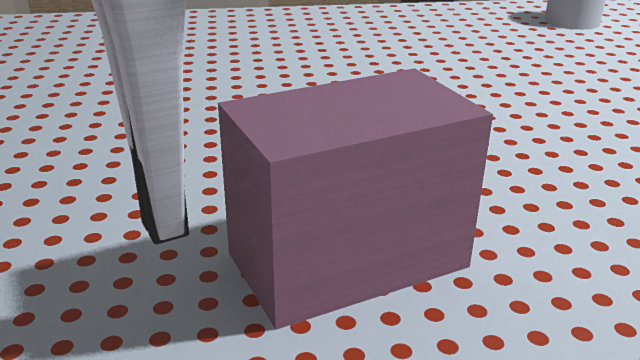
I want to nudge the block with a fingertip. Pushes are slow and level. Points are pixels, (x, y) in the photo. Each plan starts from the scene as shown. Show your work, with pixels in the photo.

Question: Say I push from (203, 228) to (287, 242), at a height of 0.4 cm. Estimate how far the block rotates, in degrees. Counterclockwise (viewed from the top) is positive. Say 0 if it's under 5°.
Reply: Center of mass: (350, 189)
Looking along the push, its line passes 0.1 cm right of the center of mass.
The fingertip meets that side 49° from head-on, so it slides along it, and the force ends up right of the center of mass.
That turns it counterclockwise.
Answer: 21

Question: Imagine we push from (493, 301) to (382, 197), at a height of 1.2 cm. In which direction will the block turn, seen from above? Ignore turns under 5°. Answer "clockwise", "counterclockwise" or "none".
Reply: Center of mass: (350, 189)
Looking along the push, its line passes 2.5 cm right of the center of mass.
Pushing on the right turns it counterclockwise.
Answer: counterclockwise

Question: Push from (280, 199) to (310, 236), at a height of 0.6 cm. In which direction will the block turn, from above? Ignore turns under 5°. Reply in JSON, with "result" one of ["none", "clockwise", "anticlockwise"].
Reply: Center of mass: (350, 189)
Looking along the push, its line passes 1.0 cm right of the center of mass.
Pushing on the right turns it counterclockwise.
Answer: {"result": "anticlockwise"}

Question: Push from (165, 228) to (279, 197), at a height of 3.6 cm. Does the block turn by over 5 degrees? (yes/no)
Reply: Center of mass: (350, 189)
The line of the push goes through the center of mass.
That leaves almost no lever to turn it.
Answer: no

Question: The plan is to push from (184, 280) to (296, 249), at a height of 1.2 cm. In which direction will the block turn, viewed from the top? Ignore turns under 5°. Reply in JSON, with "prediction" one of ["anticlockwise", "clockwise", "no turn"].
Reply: Center of mass: (350, 189)
The line of the push goes through the center of mass.
That leaves almost no lever to turn it.
Answer: {"prediction": "no turn"}
